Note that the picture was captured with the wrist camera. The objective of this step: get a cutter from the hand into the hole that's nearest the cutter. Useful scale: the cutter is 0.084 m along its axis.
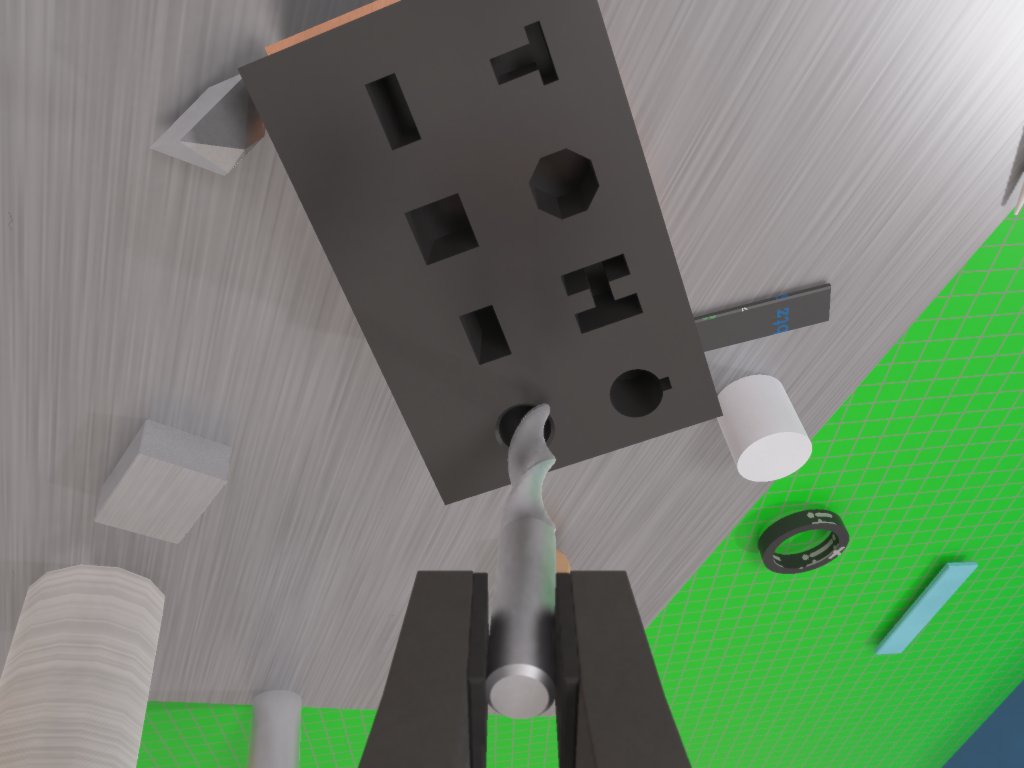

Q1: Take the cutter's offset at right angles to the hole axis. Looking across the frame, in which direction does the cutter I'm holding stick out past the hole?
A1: To the right.
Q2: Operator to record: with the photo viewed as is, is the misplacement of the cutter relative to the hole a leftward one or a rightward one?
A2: Rightward
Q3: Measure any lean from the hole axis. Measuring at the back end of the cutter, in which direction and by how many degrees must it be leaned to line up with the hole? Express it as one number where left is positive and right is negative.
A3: -3°
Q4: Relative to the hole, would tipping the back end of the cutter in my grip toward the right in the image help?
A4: Yes
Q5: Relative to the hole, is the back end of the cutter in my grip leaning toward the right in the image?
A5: No
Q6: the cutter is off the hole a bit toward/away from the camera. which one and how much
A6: toward, 3.8 mm
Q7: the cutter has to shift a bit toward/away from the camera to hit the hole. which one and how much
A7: away, 3.8 mm
